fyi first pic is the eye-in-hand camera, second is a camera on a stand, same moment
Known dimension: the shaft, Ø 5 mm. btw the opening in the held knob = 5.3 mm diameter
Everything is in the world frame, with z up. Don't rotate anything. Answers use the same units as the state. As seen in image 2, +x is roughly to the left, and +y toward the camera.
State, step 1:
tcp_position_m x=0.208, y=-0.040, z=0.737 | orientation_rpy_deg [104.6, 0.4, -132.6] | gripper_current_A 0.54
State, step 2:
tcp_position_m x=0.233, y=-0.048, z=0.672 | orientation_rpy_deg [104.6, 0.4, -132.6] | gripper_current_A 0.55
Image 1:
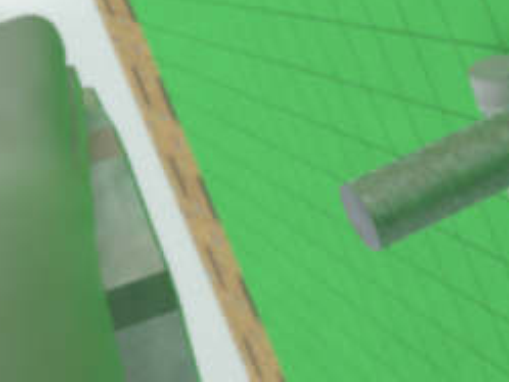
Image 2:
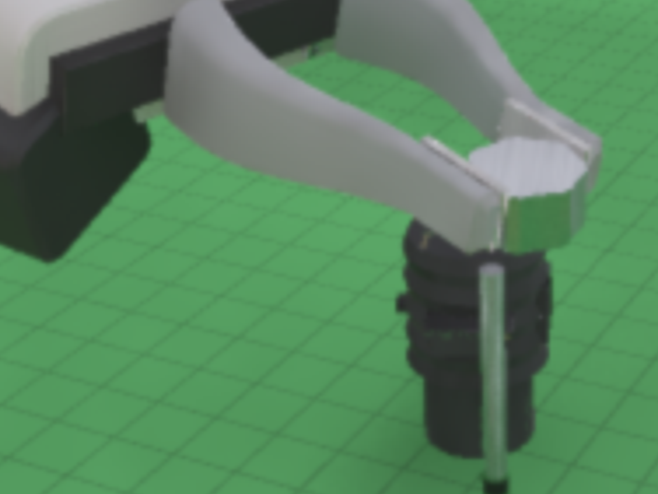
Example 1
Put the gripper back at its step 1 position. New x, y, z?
x=0.208, y=-0.040, z=0.737

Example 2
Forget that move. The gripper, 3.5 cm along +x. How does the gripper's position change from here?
x=0.035, y=0.000, z=0.000
